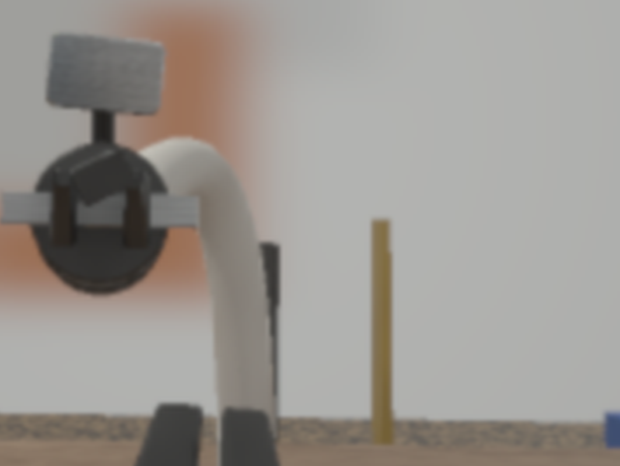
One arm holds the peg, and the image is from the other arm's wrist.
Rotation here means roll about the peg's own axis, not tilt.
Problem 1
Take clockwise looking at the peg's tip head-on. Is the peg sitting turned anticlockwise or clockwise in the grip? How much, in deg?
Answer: 27.1 deg anticlockwise
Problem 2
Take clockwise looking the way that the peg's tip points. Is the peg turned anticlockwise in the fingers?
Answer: No
